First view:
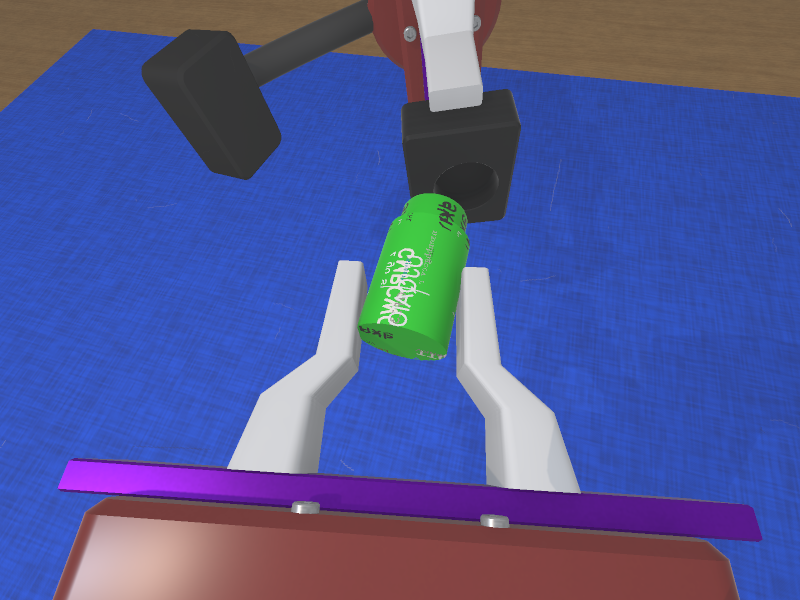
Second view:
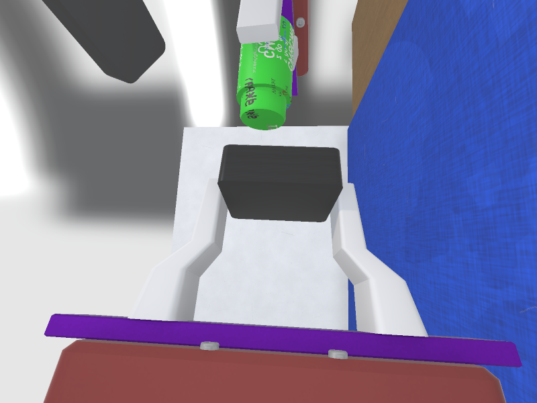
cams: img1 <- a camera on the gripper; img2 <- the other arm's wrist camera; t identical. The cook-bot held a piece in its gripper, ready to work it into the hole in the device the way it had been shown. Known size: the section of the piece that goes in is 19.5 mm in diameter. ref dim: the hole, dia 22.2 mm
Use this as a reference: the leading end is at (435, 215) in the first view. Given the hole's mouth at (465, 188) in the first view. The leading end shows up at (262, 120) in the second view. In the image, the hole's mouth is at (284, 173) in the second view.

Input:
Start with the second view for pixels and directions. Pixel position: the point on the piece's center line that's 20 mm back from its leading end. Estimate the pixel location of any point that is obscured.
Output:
(265, 78)
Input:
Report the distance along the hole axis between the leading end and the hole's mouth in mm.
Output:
19.0 mm
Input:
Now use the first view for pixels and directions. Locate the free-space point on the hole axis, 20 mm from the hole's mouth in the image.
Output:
(472, 235)
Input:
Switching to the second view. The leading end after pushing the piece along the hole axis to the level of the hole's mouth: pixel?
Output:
(259, 156)
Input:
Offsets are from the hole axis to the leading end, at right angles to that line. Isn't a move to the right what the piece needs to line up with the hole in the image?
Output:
Yes
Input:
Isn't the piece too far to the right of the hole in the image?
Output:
No
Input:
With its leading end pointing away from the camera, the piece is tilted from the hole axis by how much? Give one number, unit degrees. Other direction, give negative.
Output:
16
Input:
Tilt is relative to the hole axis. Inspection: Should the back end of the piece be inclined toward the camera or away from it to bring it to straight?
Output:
The back end should be inclined 16° away from the camera.
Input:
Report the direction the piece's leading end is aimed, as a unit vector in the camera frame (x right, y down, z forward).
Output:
[-0.06, 0.99, -0.16]
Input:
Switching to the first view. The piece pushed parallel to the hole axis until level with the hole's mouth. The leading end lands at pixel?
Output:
(431, 169)
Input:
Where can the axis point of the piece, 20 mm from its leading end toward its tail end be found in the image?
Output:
(420, 271)
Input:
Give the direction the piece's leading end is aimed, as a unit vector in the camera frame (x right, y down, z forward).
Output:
[0.25, -0.88, 0.41]
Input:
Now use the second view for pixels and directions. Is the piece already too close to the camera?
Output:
Yes
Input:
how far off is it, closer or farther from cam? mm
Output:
closer, 10.9 mm
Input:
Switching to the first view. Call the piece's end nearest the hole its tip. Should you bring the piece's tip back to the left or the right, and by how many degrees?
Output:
The left, 16°
